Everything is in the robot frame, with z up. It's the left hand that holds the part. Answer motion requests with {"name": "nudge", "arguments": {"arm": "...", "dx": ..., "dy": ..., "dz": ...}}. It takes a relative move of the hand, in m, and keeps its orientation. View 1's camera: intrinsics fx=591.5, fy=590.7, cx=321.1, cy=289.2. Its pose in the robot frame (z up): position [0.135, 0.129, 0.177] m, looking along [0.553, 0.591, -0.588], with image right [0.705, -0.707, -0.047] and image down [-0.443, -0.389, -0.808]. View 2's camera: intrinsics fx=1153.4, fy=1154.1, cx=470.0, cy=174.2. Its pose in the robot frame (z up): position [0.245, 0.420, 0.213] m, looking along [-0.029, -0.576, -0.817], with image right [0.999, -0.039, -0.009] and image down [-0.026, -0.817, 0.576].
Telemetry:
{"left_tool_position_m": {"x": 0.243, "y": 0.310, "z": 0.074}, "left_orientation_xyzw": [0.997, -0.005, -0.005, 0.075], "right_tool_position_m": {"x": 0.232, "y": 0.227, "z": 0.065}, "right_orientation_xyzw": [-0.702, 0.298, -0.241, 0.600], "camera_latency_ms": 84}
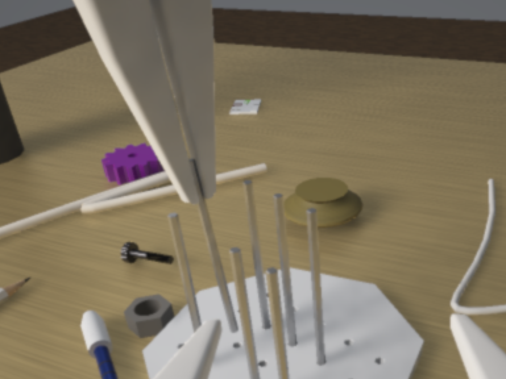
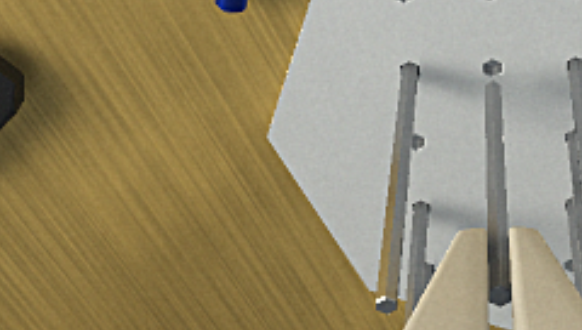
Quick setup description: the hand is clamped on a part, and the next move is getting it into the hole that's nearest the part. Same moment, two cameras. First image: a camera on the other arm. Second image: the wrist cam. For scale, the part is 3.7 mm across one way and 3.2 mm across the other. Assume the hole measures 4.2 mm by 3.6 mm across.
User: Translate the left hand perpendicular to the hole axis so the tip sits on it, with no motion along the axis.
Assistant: {"name": "nudge", "arguments": {"arm": "left", "dx": 0.000, "dy": 0.000, "dz": 0.000}}
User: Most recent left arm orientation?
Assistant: [0.997, -0.005, -0.005, 0.075]
